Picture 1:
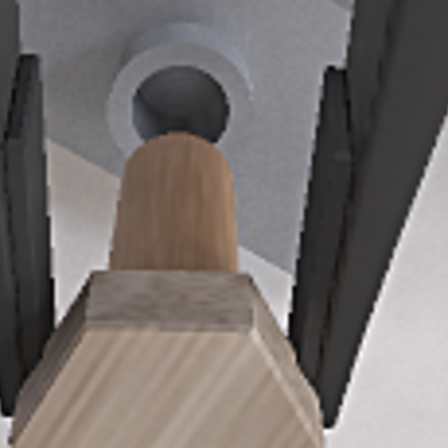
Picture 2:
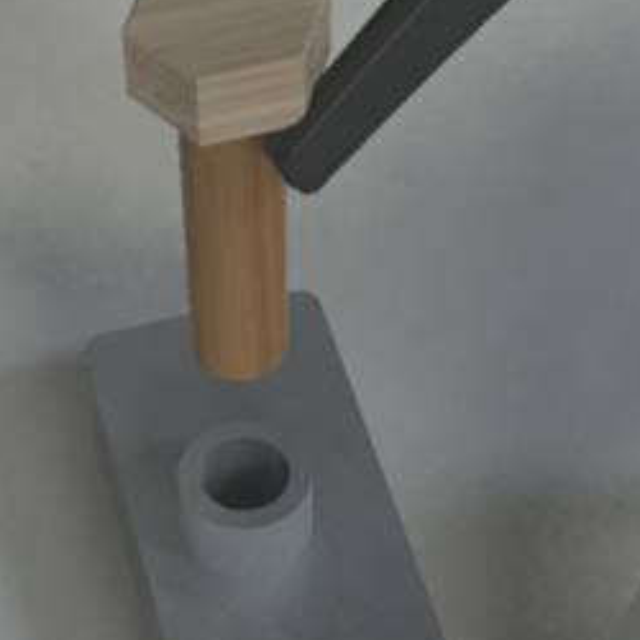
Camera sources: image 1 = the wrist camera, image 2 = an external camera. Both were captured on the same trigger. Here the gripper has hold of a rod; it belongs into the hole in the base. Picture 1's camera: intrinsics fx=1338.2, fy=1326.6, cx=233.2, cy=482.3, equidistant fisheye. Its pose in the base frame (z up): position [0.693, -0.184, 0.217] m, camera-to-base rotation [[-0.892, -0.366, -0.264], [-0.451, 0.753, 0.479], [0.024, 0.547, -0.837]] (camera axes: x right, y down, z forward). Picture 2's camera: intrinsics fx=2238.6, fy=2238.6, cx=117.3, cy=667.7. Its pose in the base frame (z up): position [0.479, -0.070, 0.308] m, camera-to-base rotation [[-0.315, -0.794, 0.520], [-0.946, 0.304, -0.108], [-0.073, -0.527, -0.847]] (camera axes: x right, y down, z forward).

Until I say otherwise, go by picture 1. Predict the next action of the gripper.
It's lined up and straight, so slide it straight in.
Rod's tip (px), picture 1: (177, 186)
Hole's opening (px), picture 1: (180, 111)
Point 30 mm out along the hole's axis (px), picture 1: (177, 185)
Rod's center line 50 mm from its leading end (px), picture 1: (168, 388)
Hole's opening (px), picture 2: (244, 474)
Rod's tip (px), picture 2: (239, 343)
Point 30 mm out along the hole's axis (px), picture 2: (239, 344)
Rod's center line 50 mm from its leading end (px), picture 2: (229, 70)
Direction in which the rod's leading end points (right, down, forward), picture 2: [0.07, 0.53, 0.85]
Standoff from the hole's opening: 30.2 mm
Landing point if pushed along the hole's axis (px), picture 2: (245, 474)
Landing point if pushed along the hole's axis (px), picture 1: (180, 111)
